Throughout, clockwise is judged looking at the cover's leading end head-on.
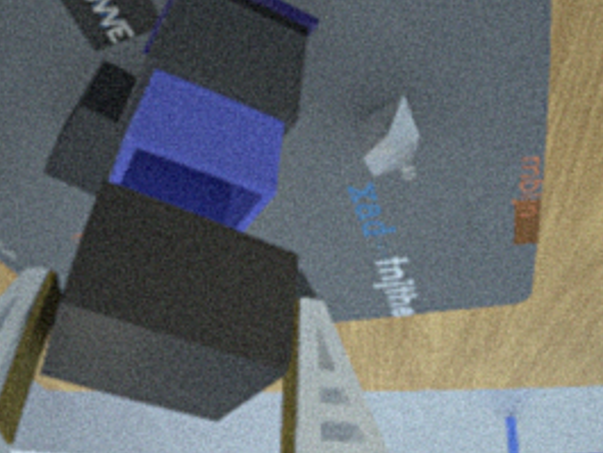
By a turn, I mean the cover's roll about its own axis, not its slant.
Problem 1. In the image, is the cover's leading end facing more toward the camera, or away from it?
Away
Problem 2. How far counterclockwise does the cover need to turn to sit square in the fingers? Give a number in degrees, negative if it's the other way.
-22
